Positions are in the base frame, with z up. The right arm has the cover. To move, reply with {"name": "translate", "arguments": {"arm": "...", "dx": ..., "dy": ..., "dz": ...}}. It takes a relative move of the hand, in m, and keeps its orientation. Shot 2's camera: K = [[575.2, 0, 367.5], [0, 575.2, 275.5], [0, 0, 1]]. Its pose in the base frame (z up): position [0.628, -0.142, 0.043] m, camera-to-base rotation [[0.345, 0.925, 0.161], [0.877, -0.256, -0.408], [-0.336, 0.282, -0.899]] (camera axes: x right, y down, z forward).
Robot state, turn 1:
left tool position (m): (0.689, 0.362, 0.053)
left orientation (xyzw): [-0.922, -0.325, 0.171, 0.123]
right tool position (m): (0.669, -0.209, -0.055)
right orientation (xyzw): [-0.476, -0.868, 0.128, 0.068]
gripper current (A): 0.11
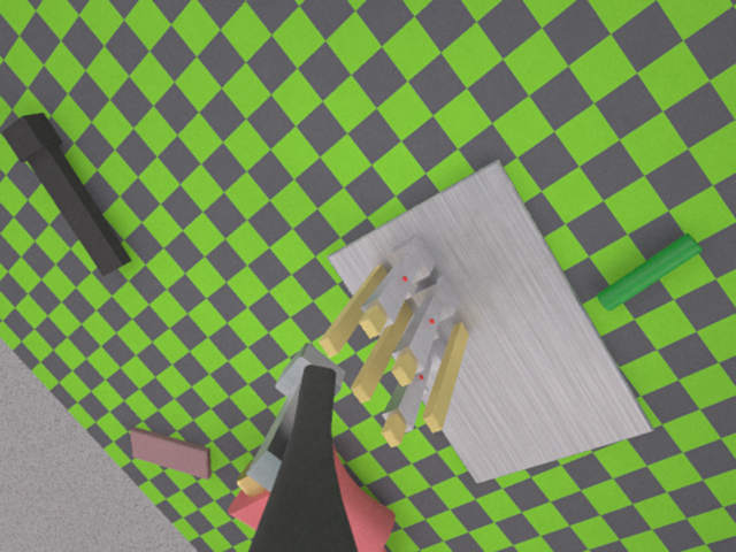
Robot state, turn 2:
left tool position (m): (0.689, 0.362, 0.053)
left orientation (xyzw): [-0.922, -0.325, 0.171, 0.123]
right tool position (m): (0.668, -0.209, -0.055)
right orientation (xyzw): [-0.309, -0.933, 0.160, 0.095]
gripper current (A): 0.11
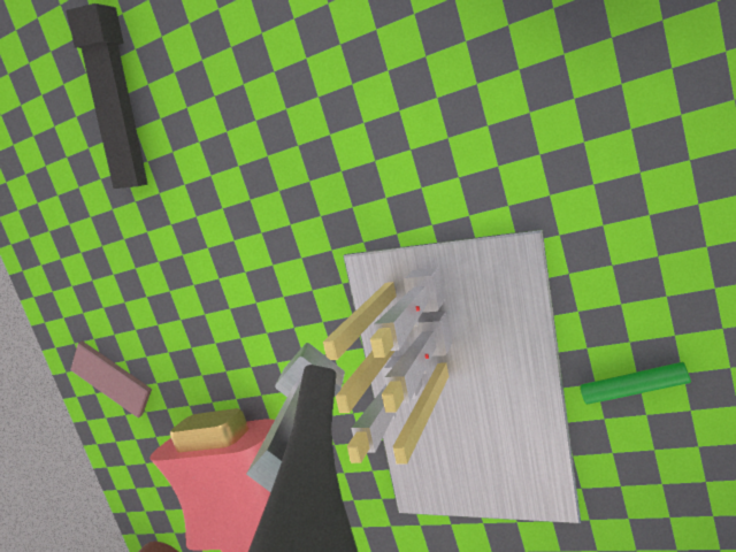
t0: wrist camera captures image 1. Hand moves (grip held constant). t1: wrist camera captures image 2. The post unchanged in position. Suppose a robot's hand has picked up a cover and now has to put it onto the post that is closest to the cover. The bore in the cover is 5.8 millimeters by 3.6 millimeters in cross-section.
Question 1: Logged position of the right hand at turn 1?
(0.669, -0.209, -0.055)
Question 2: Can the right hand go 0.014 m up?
{"name": "translate", "arguments": {"arm": "right", "dx": 0.000, "dy": 0.000, "dz": 0.014}}
